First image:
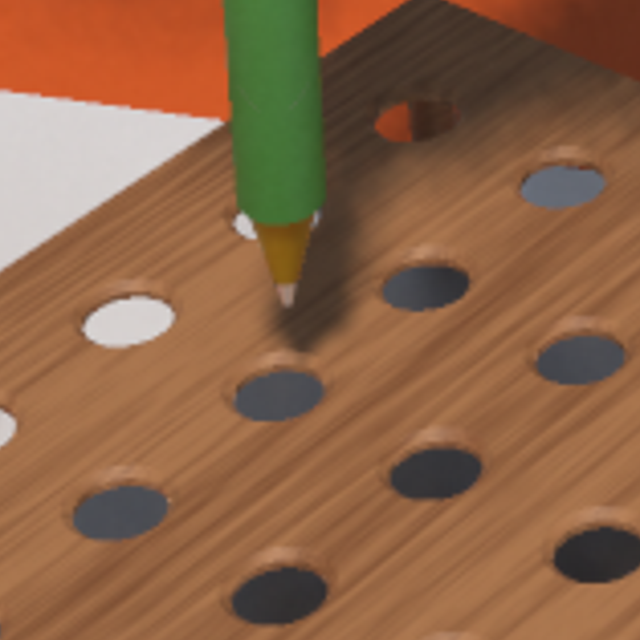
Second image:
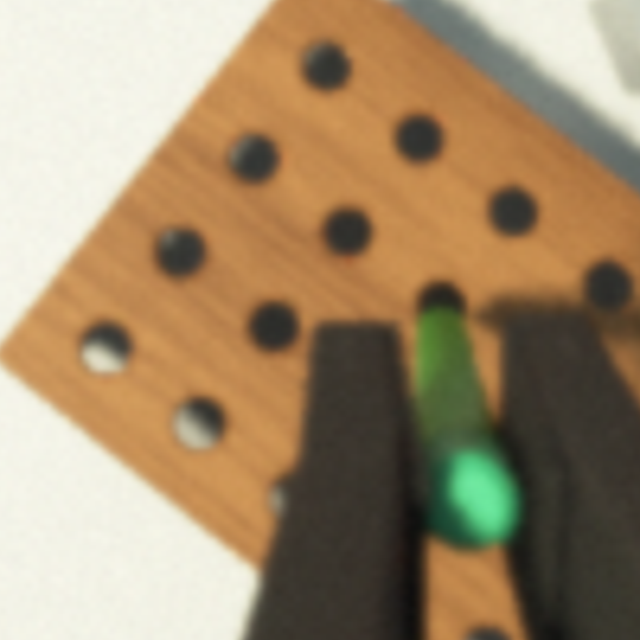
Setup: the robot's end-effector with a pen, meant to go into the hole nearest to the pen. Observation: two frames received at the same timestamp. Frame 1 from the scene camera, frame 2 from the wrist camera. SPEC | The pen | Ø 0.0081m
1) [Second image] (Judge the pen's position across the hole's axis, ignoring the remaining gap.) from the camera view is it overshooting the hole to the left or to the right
to the left

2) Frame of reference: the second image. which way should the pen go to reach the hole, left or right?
right

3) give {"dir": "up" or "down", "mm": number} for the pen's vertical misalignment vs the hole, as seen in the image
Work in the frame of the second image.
{"dir": "down", "mm": 2.1}

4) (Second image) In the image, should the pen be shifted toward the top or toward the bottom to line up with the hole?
Toward the top

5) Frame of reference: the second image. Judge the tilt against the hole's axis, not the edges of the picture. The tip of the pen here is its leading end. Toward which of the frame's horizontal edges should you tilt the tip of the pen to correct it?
Toward the bottom edge

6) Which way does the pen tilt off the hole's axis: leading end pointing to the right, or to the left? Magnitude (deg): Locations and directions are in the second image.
right, 6°

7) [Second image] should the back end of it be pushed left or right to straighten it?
right
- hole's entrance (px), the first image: x=277, y=386
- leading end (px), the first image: x=287, y=303
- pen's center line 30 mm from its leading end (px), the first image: x=273, y=59
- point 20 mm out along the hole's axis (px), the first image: x=258, y=215
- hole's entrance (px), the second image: x=443, y=306
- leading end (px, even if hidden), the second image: x=440, y=323
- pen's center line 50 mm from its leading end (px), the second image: x=447, y=374
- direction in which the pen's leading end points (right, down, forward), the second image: [0.10, 0.05, 0.99]
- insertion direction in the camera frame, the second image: [-0.01, 0.10, 0.99]
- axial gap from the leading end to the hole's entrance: 11.3 mm
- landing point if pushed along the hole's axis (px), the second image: x=431, y=319
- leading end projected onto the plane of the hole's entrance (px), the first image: x=298, y=399

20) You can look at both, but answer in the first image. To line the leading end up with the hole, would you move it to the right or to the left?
left

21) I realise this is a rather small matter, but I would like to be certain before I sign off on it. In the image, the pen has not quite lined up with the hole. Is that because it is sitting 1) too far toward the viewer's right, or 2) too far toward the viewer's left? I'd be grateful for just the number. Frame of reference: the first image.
1
